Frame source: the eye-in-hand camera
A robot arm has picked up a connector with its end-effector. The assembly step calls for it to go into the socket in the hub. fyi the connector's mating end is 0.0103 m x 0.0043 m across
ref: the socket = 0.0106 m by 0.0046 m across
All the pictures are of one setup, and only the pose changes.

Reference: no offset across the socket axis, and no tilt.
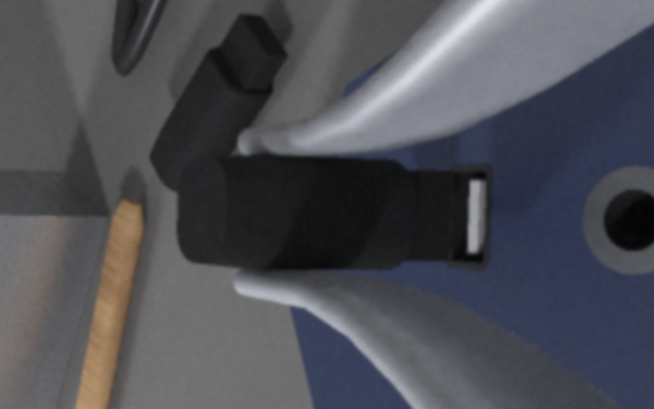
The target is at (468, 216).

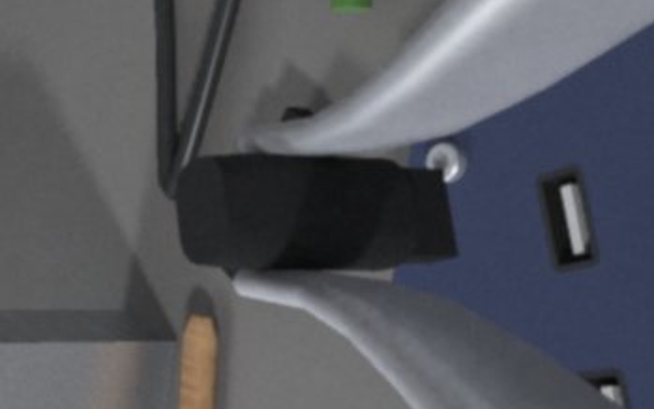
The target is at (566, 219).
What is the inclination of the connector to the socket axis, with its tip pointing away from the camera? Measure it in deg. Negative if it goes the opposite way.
0

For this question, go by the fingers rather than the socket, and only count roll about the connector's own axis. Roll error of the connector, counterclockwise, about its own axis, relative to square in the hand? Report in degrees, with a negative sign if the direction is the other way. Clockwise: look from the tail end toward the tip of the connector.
15

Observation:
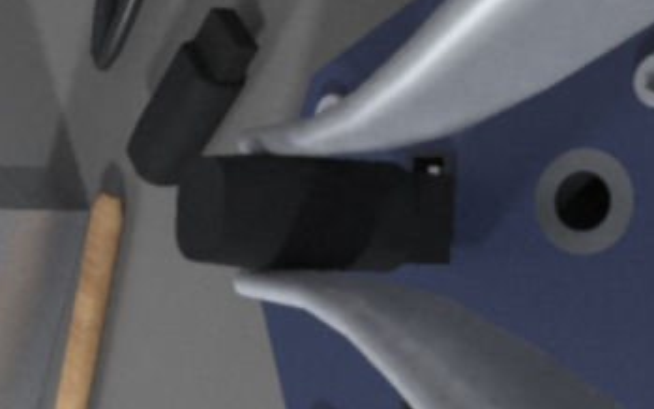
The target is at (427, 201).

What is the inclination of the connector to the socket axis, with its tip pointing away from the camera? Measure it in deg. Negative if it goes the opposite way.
-1

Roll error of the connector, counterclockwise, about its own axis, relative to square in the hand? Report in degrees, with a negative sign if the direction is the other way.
0

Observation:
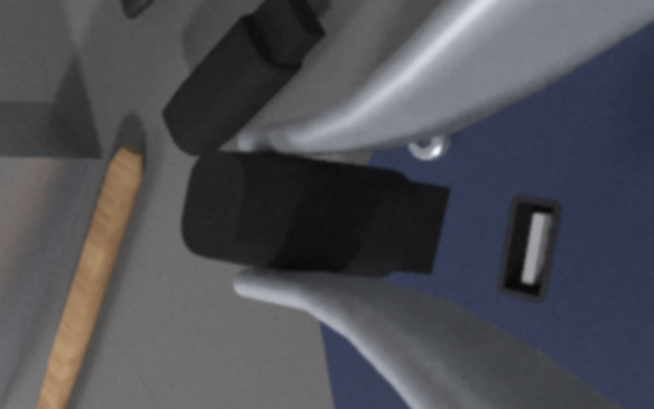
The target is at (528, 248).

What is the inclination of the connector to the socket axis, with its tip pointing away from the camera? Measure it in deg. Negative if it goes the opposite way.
0

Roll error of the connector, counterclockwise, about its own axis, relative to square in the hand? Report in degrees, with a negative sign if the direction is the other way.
-9

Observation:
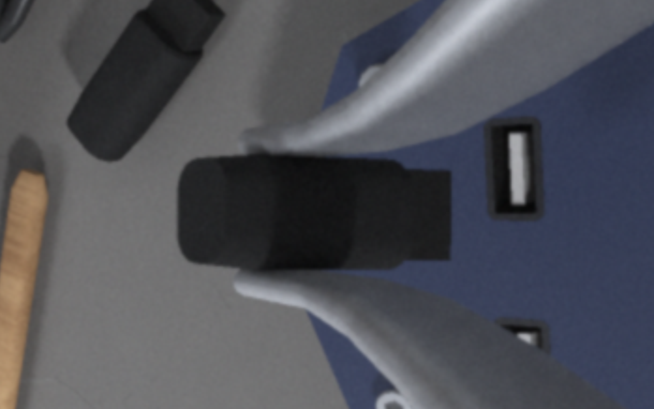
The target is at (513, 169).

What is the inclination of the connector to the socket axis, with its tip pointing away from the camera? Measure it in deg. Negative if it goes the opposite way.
-17

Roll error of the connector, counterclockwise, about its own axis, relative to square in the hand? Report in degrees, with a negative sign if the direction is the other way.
2

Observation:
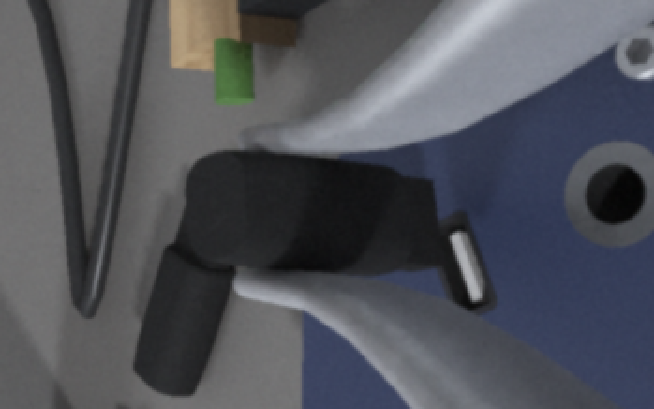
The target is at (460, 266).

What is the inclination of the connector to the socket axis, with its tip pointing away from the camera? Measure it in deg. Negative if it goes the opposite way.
5

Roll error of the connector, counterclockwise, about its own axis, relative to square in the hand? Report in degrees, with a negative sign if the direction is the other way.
13

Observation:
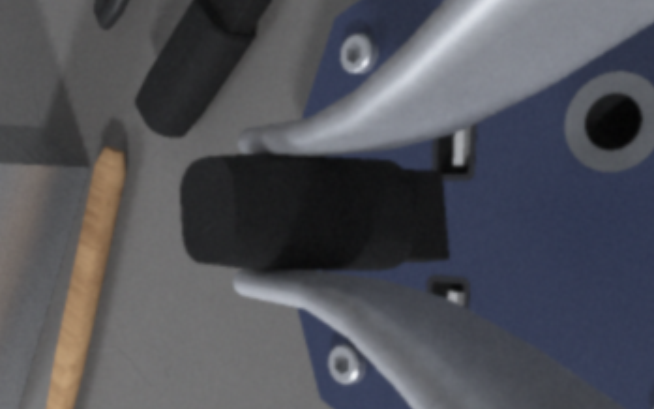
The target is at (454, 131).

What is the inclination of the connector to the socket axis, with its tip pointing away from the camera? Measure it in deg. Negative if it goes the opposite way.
0

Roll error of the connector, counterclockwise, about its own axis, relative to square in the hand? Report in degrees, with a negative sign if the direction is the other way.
8

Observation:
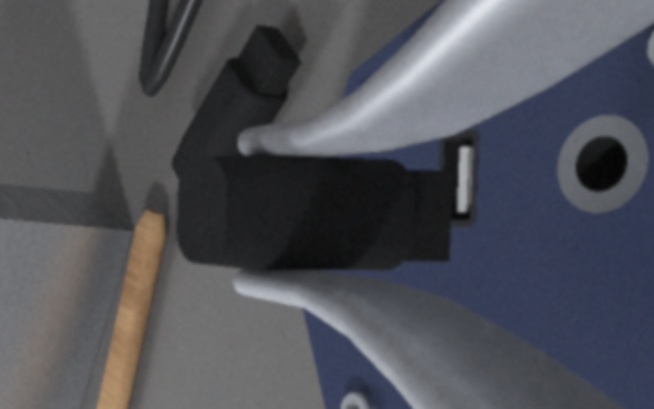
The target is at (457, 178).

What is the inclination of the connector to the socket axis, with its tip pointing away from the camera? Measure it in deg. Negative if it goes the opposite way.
2

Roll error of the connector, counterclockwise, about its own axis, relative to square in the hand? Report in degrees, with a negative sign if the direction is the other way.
0
